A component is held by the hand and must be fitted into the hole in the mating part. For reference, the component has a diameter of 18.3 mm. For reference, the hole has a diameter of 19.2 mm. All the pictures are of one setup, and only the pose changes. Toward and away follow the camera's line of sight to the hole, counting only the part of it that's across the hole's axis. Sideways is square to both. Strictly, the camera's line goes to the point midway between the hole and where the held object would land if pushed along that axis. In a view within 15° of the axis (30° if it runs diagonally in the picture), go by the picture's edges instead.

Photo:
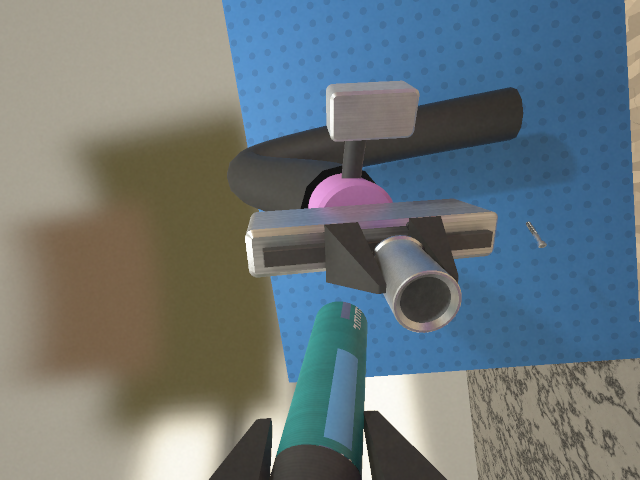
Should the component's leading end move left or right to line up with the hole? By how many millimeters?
right, 30.9 mm
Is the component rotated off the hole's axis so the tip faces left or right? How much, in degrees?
right, 13°
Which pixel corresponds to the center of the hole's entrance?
(427, 303)
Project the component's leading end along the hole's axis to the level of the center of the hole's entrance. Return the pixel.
(339, 316)

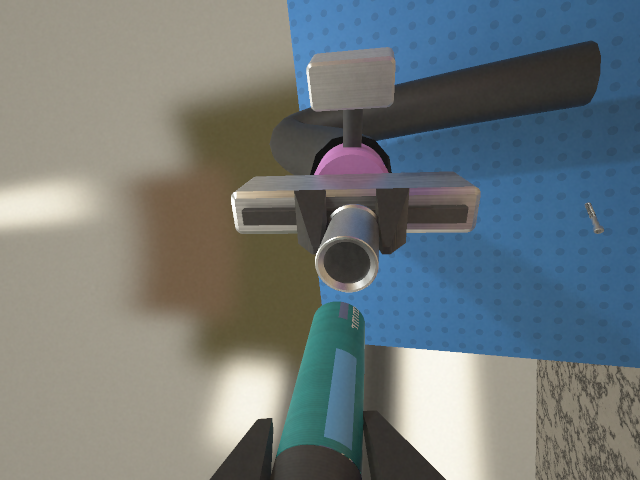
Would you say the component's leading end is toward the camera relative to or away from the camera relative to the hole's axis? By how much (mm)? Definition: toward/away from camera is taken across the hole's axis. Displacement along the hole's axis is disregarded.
away, 10.7 mm
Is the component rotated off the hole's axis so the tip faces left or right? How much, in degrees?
left, 2°
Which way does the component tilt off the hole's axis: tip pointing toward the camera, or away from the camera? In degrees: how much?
away, 2°
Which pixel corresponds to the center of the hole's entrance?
(346, 265)
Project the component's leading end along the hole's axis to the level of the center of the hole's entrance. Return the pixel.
(345, 288)

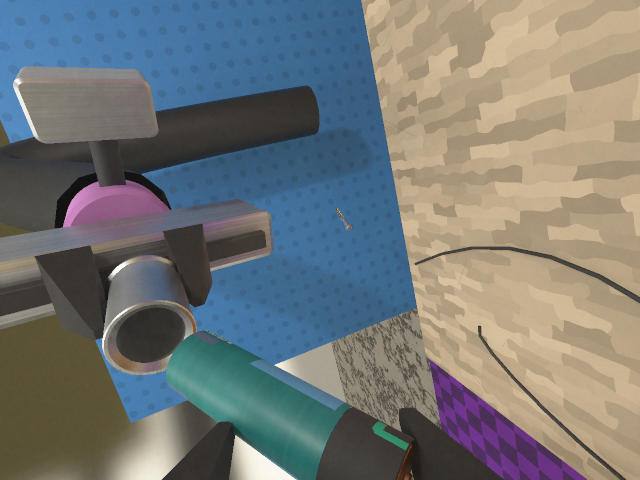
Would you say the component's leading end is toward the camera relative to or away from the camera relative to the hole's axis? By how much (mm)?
away, 5.3 mm
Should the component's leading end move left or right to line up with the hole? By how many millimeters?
left, 9.7 mm
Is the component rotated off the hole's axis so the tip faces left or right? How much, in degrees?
left, 27°
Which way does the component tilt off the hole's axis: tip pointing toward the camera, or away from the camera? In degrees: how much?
toward, 2°
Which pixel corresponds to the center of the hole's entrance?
(152, 339)
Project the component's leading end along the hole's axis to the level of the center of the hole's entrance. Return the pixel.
(189, 343)
